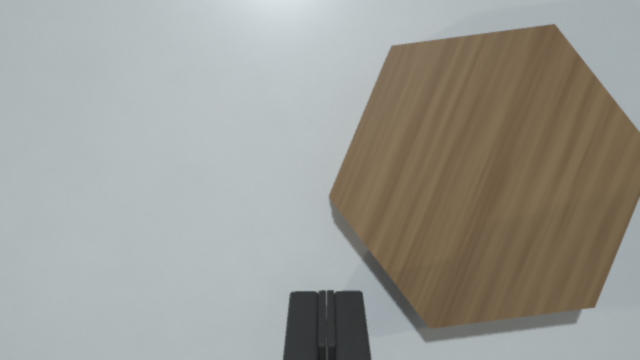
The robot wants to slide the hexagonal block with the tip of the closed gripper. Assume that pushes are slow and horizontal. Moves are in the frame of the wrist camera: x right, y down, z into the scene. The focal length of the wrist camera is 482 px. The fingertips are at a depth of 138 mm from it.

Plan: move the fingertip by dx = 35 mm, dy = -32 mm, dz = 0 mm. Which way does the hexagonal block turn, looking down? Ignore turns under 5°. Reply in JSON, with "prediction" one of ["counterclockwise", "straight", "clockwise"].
{"prediction": "straight"}

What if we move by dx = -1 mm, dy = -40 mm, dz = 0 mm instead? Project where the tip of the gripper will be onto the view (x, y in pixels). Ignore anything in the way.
(322, 179)

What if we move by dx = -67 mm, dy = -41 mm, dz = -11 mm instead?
(73, 176)
